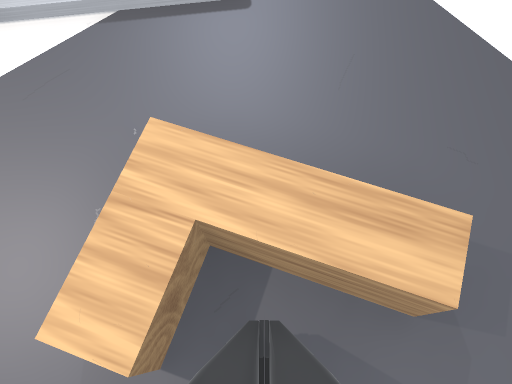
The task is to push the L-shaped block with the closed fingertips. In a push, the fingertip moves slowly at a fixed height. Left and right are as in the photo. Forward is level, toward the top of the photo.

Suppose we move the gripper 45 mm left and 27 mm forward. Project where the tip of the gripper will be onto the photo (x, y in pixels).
(136, 256)

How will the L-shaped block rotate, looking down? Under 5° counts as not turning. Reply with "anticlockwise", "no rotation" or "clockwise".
clockwise

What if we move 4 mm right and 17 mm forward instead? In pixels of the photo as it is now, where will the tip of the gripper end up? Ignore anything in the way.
(275, 282)
